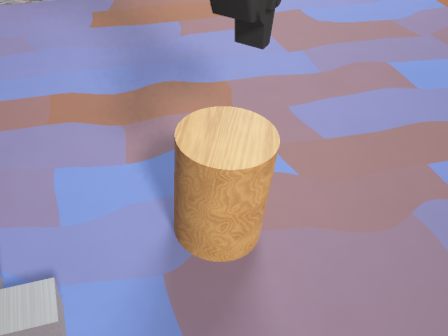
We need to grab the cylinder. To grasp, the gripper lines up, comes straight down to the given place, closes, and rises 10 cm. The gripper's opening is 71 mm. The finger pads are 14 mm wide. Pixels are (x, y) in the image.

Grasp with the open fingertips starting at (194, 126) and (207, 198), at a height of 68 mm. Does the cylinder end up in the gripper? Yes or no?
Yes
